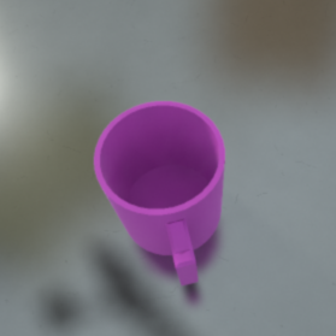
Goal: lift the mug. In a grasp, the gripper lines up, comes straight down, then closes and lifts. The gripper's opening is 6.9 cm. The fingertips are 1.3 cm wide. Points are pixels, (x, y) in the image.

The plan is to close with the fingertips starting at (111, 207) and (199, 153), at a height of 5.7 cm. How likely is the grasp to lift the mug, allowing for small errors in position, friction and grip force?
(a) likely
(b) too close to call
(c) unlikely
b
